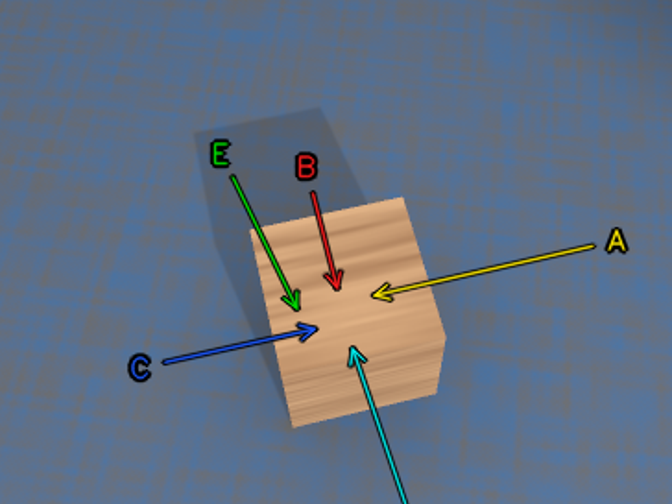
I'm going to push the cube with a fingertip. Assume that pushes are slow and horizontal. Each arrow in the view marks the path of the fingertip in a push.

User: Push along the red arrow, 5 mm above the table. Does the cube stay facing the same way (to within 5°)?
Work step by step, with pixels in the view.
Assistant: The push goes from (312, 192) to (337, 287).
In the view, it goes mostly down.
The center of mass is at (346, 314). Projected to the push's height, it's at (347, 336).
The push's line passes through the center of mass.
Pushing down, through the center of mass, slides it with almost no turn.
Answer: Yes.
